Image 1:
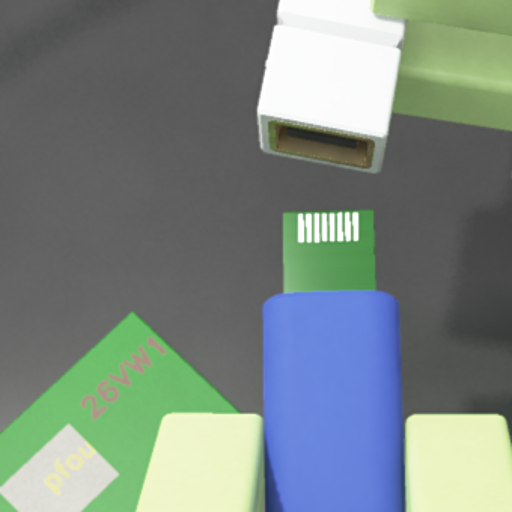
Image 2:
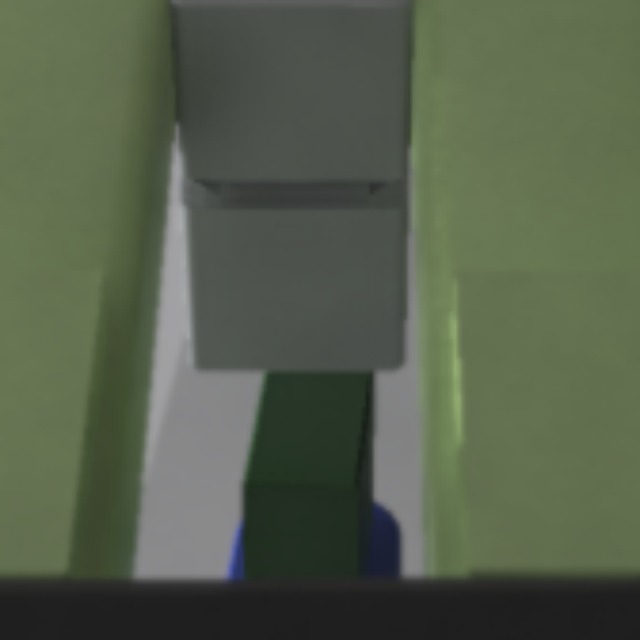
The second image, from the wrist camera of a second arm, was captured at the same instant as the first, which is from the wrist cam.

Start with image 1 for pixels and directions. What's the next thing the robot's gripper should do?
Swing the grasped connector's rear end 11° left, pivoting on its tip. Twist it 5° clockwise, as seen from its rear end. Shift the grasped connector 2.7 mm left. Then slide it straight in.

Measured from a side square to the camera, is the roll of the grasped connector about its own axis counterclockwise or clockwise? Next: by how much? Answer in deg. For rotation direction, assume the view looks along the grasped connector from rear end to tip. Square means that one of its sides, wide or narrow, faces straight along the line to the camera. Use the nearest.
counterclockwise, 3°

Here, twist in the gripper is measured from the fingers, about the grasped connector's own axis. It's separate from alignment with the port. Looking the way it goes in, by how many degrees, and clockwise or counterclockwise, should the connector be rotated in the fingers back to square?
It should be rotated 2° clockwise back to square.

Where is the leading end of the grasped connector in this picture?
(329, 219)

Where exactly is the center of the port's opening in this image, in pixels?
(321, 145)

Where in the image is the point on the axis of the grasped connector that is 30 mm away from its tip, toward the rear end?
(334, 457)

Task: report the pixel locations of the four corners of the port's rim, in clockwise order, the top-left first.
(274, 123), (368, 141), (364, 165), (276, 148)

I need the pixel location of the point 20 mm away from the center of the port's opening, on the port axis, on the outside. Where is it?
(293, 294)

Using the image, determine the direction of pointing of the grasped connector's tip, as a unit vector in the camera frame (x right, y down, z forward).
[-0.03, -0.98, 0.17]

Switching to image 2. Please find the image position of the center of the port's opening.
(299, 266)

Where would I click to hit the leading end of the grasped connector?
(310, 422)

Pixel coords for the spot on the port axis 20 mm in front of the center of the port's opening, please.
(303, 510)

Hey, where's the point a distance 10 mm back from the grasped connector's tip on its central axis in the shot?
(311, 564)

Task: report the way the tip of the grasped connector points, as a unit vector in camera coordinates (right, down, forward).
[0.01, -0.90, -0.43]

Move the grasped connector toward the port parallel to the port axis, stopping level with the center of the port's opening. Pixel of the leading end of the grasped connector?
(308, 302)

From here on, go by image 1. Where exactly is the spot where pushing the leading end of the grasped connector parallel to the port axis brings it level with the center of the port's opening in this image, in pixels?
(342, 151)

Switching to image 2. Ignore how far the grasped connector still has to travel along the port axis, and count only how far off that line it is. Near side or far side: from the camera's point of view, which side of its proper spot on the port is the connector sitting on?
Near side

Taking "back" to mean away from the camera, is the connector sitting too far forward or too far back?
too far forward
